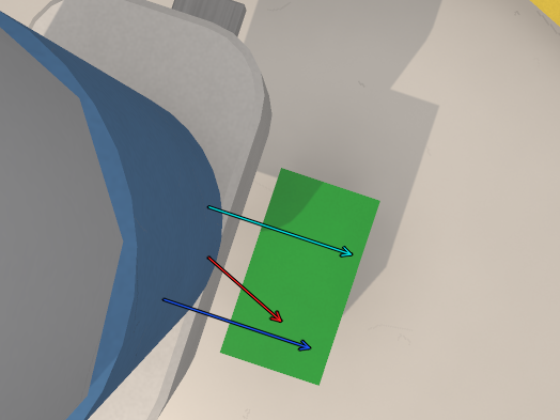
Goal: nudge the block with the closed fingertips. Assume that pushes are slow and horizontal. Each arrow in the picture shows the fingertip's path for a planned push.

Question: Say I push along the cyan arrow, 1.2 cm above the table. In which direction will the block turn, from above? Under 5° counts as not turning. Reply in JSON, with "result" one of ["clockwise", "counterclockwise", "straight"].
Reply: {"result": "clockwise"}

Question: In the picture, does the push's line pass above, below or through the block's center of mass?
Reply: Above it

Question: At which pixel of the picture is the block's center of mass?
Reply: [300, 267]

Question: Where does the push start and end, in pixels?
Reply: From [208, 207] to [350, 254]
